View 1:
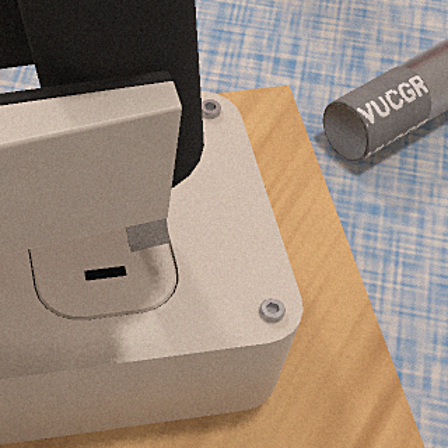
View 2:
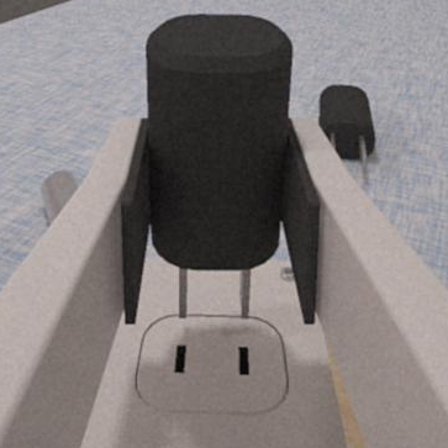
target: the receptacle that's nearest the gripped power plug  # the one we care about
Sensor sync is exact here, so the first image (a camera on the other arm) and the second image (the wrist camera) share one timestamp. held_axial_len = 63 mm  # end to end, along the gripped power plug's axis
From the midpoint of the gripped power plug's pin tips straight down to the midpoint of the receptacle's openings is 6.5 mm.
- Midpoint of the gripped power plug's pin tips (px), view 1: (140, 214)
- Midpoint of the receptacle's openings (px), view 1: (99, 242)
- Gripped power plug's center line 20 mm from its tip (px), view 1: (126, 132)
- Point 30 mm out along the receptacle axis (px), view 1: (103, 114)
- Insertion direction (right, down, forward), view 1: [0.00, 0.52, 0.86]
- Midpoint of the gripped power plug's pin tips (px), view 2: (213, 306)
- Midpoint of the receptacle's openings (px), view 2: (212, 359)
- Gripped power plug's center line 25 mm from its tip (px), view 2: (215, 211)
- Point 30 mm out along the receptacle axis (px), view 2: (212, 225)
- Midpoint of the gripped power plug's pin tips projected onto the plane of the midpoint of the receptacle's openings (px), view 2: (213, 333)
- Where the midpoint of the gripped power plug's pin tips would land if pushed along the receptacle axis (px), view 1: (138, 238)
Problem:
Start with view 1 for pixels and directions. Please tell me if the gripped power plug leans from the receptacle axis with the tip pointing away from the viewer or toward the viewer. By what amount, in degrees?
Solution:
3° away
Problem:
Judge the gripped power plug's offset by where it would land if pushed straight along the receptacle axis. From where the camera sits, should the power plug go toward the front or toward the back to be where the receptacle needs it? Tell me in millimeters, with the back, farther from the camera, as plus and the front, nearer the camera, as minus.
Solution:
-1 mm
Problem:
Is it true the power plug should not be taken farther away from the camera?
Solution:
Yes
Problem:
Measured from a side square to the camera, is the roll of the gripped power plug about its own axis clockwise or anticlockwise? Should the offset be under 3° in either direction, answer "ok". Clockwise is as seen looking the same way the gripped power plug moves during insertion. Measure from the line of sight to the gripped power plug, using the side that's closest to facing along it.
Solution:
Anticlockwise
